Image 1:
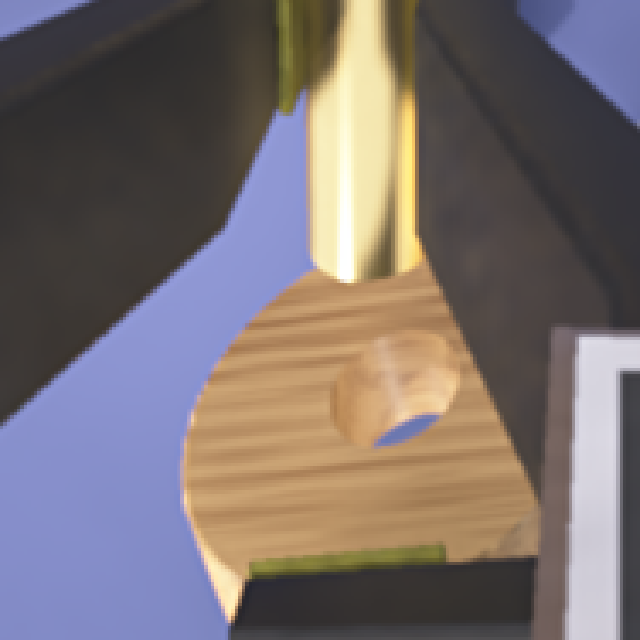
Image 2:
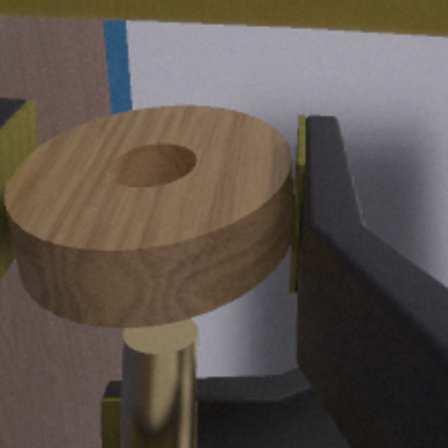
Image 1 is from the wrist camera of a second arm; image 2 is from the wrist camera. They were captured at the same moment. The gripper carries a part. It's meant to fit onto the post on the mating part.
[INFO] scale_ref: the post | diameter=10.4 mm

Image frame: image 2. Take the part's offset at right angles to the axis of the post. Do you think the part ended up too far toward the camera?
Yes
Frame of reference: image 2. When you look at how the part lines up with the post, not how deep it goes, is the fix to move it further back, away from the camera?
Yes
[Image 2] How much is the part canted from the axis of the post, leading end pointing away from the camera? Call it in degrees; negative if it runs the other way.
10
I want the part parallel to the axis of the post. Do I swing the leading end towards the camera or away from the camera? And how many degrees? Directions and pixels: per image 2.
towards, 10°
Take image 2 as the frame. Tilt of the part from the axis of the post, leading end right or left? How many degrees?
right, 7°
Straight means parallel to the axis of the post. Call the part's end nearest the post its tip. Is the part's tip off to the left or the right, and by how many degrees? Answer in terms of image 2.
The right, 7°
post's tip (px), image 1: (372, 235)
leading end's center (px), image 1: (394, 385)
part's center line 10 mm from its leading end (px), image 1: (418, 466)
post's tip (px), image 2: (161, 332)
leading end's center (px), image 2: (161, 233)
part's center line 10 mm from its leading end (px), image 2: (153, 167)
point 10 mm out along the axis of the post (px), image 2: (163, 264)
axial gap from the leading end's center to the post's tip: 15 mm
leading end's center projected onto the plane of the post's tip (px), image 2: (157, 339)
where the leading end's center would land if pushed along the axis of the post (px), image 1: (395, 235)
